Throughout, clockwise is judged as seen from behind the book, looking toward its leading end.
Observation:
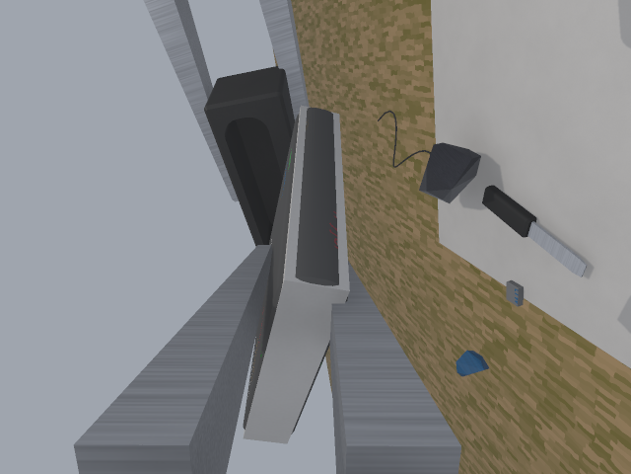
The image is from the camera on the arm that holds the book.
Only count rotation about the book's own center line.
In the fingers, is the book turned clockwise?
yes

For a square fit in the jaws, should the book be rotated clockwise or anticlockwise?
anticlockwise
